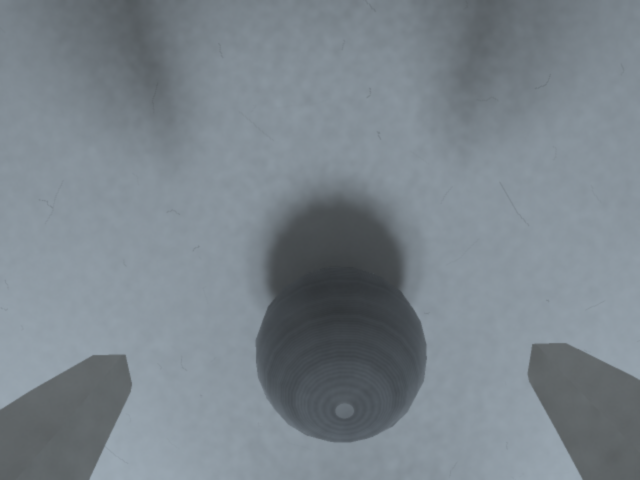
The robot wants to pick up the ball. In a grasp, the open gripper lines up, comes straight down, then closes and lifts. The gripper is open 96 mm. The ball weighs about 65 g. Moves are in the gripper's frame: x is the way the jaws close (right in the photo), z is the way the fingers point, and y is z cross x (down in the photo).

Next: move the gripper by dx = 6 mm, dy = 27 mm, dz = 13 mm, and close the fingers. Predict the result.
The fingers miss it, and close on air.

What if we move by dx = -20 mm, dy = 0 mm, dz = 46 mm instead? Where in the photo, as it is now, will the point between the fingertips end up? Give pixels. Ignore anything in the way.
[266, 280]

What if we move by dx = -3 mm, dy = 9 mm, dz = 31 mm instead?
[319, 327]

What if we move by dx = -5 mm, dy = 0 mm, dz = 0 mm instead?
[309, 365]

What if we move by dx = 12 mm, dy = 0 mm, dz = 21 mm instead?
[369, 316]

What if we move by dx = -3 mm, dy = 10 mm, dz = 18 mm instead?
[318, 353]

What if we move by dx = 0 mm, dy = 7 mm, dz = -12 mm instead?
[330, 426]

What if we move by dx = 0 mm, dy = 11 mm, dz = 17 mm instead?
[327, 359]
